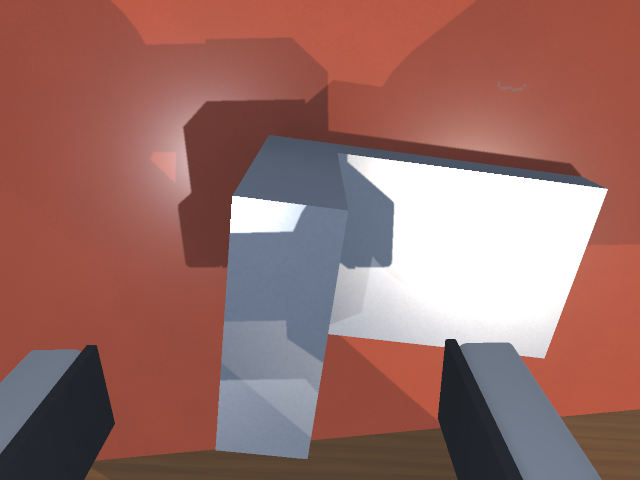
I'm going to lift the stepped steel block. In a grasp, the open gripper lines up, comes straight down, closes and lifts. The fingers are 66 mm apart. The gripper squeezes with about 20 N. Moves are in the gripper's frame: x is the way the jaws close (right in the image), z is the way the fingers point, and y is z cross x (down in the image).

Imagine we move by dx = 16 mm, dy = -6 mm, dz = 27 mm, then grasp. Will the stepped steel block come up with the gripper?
Yes

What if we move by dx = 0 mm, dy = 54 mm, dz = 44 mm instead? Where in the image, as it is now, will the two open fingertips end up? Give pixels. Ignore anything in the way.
(194, 428) and (395, 425)

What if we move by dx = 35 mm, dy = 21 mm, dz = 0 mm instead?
(286, 462) and (594, 457)
